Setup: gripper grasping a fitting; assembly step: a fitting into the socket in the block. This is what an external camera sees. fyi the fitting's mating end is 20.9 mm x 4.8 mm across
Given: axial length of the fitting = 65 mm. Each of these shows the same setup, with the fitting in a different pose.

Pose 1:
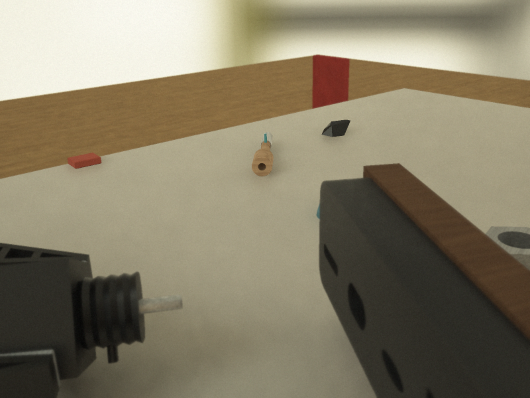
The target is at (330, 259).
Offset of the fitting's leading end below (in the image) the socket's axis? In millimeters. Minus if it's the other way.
+10

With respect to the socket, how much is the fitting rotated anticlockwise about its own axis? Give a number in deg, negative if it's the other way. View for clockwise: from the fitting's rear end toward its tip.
+30

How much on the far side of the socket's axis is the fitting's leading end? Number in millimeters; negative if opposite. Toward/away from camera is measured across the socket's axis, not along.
0

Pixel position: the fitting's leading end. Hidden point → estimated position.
(181, 301)

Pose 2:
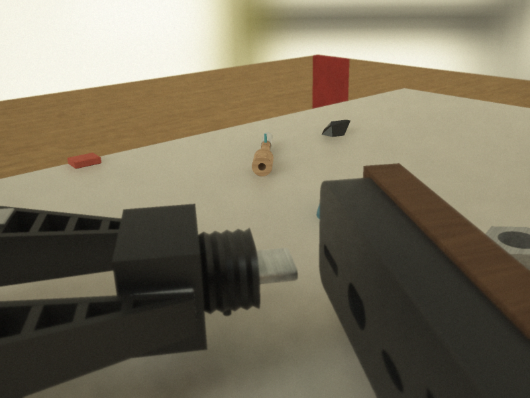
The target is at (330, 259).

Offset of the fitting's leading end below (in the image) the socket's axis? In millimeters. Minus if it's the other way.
0

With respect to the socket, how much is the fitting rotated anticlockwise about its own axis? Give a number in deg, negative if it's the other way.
0

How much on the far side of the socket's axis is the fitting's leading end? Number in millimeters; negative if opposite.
0

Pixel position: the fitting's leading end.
(292, 263)

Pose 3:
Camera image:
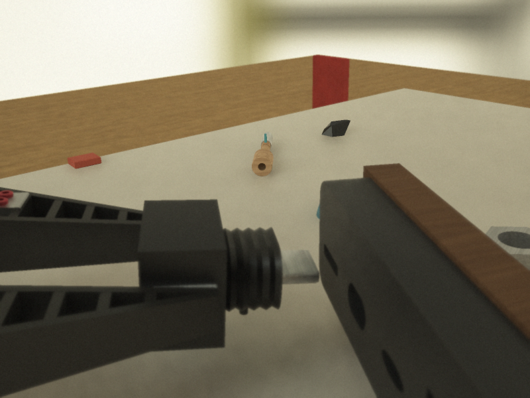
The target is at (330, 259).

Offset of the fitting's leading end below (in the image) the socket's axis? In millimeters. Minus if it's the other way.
+2

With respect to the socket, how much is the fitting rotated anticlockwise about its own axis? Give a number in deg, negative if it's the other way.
0

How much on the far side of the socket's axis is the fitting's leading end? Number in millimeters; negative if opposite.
-3

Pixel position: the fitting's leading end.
(313, 265)

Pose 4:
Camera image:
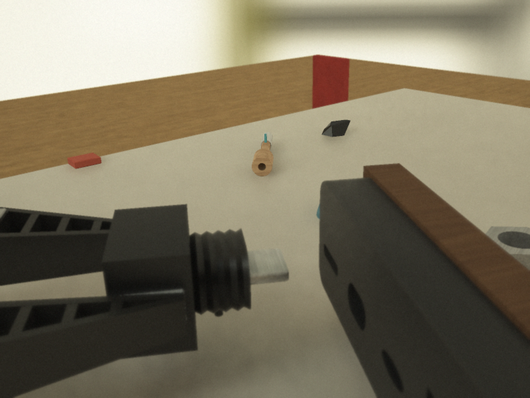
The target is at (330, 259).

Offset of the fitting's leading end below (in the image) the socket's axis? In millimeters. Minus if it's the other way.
0

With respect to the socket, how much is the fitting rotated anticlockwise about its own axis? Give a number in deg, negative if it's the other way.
0

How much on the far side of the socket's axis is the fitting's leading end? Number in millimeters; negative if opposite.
0

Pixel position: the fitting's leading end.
(284, 263)

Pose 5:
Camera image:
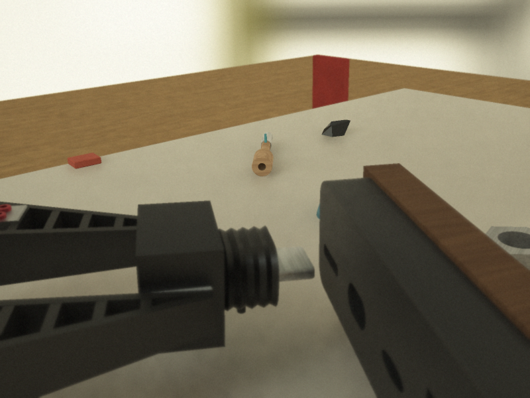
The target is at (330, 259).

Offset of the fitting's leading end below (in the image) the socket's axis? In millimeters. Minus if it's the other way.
0

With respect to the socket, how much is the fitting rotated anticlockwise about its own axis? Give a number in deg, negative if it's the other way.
0

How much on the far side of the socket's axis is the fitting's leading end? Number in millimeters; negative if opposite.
0

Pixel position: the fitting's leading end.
(307, 261)

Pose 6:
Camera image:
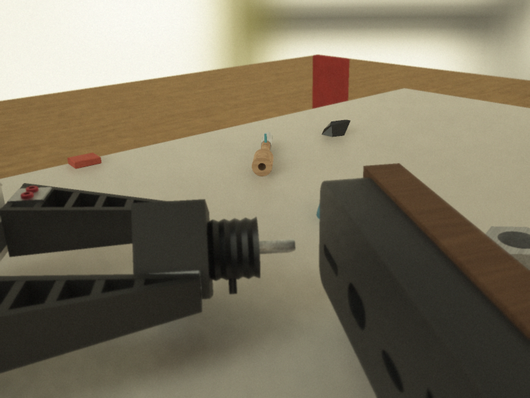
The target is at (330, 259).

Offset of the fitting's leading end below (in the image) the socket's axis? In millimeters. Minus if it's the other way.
-7

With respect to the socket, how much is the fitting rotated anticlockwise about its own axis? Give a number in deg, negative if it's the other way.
+30

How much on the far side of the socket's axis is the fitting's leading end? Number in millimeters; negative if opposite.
+22

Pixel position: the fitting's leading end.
(292, 245)

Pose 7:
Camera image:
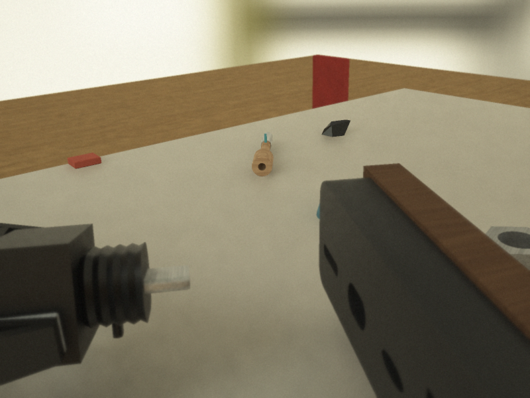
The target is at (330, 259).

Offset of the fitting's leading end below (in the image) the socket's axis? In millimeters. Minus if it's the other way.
+1

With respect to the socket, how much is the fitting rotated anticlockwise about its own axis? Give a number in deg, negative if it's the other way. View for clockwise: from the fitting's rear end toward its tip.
+16

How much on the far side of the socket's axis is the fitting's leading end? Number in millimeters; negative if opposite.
-12

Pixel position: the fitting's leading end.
(189, 276)

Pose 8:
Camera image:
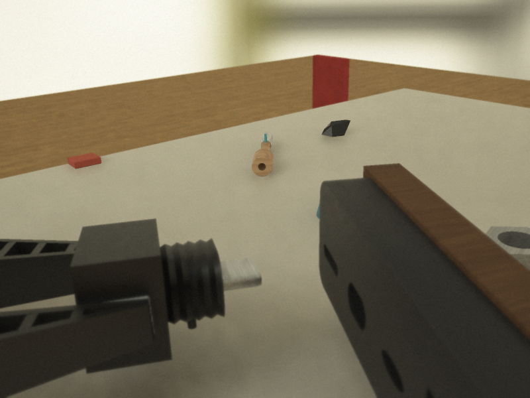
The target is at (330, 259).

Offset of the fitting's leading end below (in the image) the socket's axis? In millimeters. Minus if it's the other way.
+2

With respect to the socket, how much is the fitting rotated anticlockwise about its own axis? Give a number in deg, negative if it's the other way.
+7

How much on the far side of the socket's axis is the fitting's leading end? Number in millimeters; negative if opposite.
+1

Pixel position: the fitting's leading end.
(256, 271)
